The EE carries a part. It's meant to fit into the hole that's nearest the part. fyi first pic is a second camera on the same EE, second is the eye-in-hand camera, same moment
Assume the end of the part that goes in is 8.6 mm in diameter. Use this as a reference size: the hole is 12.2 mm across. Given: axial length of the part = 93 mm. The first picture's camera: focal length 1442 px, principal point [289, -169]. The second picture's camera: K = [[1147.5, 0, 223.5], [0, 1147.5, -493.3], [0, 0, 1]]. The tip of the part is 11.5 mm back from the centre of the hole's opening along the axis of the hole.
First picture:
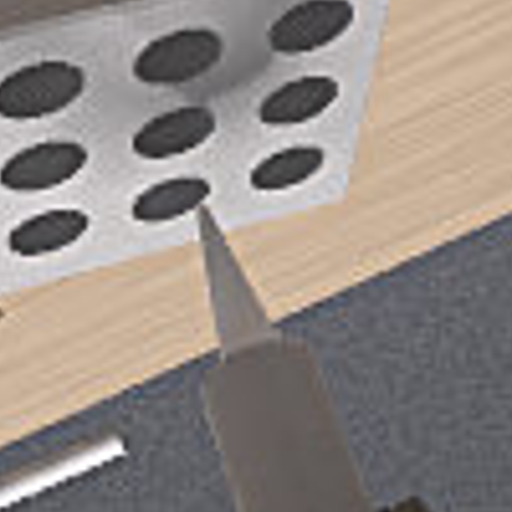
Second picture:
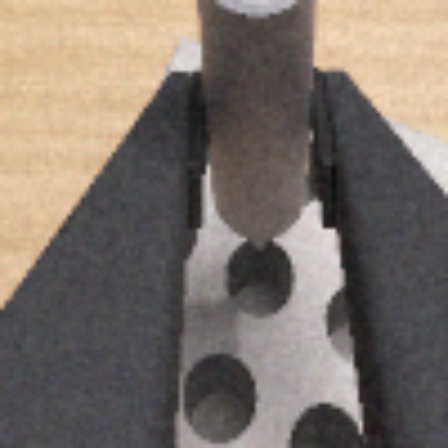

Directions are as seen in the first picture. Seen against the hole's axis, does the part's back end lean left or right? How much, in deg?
0°
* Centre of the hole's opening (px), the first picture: [174, 133]
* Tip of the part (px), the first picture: [201, 207]
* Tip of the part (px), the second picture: [259, 244]
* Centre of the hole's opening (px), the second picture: [259, 276]
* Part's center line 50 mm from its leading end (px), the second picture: [258, 111]
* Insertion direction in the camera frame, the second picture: [0.02, 0.78, 0.63]
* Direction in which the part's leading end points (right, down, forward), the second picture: [0.02, 0.78, 0.62]
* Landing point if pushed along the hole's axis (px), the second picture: [259, 268]
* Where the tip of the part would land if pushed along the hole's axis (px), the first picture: [177, 136]
